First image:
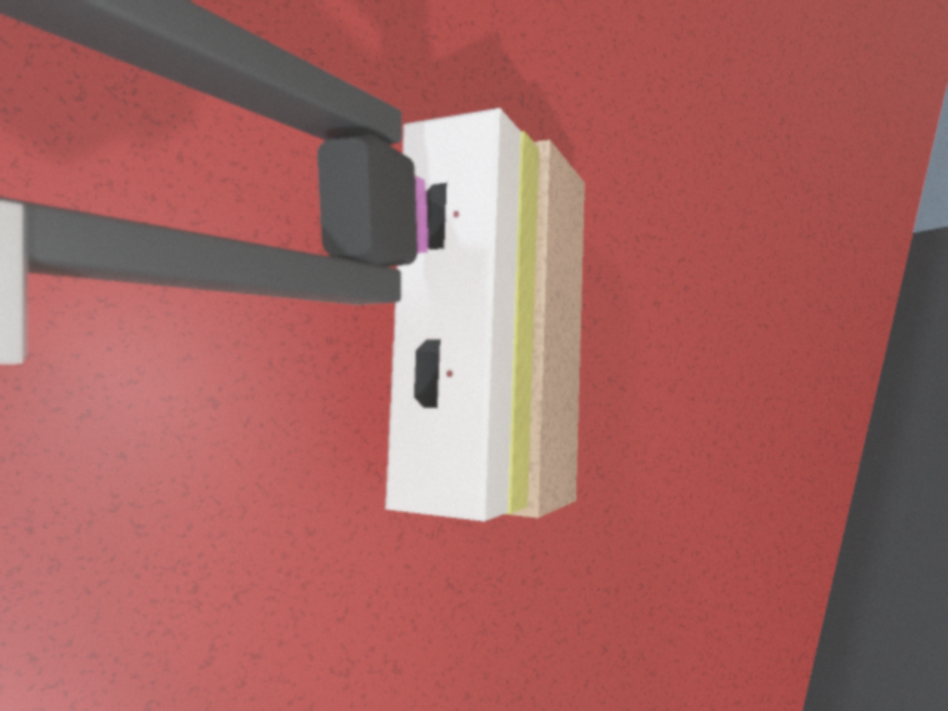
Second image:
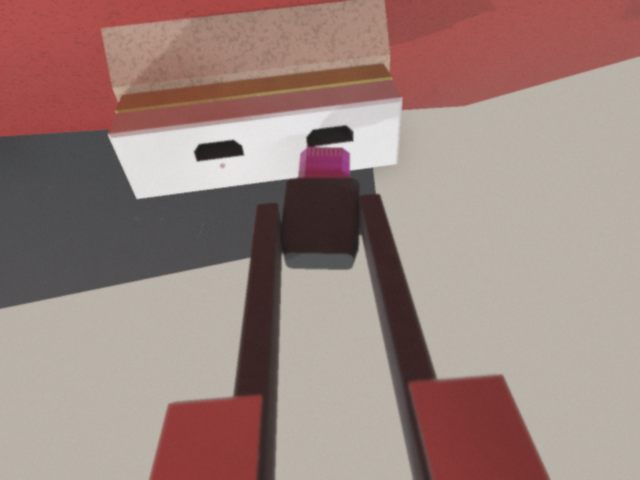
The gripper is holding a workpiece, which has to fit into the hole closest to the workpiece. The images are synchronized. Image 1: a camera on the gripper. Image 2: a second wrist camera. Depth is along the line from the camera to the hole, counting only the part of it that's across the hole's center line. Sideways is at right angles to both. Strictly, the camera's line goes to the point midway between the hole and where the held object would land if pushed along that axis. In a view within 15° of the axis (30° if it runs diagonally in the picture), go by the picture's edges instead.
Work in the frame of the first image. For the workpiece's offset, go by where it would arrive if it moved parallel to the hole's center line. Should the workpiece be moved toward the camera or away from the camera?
away from the camera

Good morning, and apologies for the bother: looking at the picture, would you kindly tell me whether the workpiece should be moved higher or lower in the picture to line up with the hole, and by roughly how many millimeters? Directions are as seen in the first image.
Higher, by 2.7 mm

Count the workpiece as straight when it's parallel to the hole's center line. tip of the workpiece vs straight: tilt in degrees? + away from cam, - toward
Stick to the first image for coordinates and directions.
+18°

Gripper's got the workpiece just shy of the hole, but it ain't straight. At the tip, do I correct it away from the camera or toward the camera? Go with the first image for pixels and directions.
Toward

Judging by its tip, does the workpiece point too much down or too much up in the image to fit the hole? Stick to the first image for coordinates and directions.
up

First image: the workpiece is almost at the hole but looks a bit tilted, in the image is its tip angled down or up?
its tip is angled up.
